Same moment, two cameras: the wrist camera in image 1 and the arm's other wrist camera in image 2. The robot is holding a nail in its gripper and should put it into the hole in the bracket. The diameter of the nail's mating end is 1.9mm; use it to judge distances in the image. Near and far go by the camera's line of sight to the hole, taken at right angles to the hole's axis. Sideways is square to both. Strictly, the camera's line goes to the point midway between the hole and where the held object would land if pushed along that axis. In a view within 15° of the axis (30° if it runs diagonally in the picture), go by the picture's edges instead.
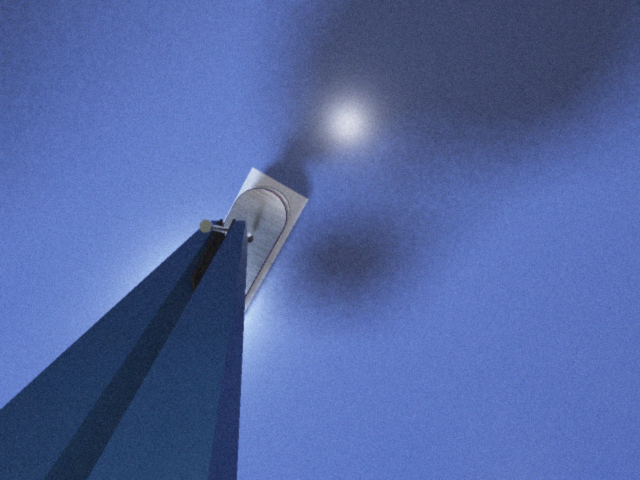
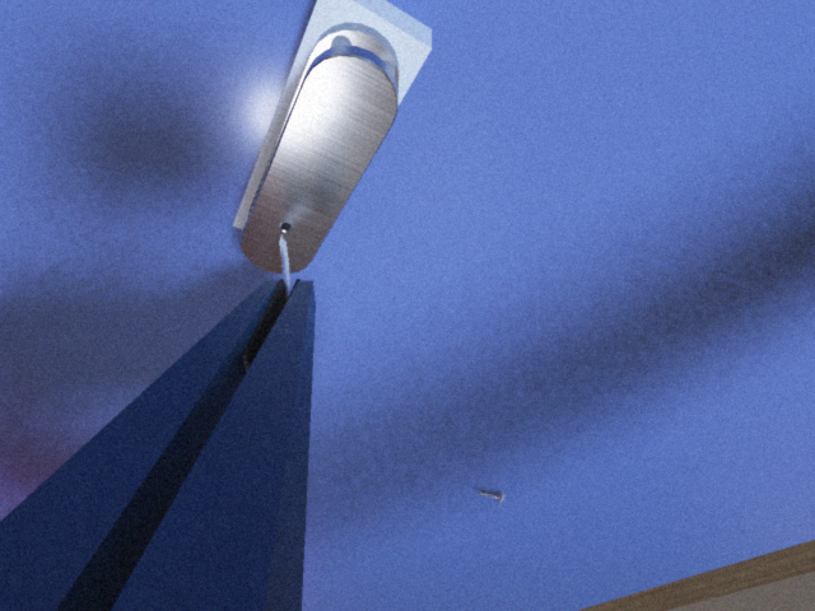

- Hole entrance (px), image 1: (248, 238)
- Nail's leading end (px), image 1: (251, 235)
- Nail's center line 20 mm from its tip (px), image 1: (228, 230)
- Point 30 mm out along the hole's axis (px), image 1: (230, 255)
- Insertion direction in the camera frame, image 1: [0.01, -0.19, 0.98]
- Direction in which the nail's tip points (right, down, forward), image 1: [0.22, 0.07, 0.97]
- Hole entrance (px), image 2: (286, 227)
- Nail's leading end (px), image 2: (281, 234)
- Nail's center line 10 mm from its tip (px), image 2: (285, 263)
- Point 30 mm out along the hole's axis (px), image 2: (266, 307)
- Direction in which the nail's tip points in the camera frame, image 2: [-0.21, -0.89, 0.40]
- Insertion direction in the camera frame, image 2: [0.01, -0.78, 0.63]
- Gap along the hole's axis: 1.2 mm
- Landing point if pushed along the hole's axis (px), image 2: (282, 231)
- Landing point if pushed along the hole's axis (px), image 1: (251, 234)
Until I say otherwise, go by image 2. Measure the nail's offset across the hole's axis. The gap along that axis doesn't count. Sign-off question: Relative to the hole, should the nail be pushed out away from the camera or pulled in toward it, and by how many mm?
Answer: In toward the camera, 1.9 mm
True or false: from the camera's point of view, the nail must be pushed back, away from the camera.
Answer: False
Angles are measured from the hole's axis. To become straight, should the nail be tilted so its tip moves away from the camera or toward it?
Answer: It should be tilted so its tip moves away from the camera.
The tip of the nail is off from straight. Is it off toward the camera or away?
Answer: toward
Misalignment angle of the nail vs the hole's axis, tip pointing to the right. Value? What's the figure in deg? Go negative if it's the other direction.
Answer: -17
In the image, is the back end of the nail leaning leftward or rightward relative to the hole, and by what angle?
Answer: Rightward, 17°
